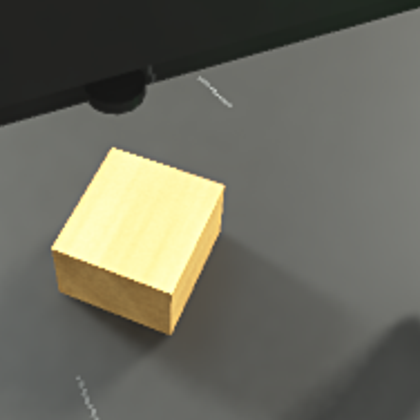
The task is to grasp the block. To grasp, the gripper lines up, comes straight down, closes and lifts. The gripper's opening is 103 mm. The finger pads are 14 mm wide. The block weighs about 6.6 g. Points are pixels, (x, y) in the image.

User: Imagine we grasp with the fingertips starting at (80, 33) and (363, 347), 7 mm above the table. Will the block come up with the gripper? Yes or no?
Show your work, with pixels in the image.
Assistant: Way in: clear.
The fingers overlap it by 9 mm from their tips.
They meet a corner or a slope.
That's too steep for friction to hold.
Answer: No
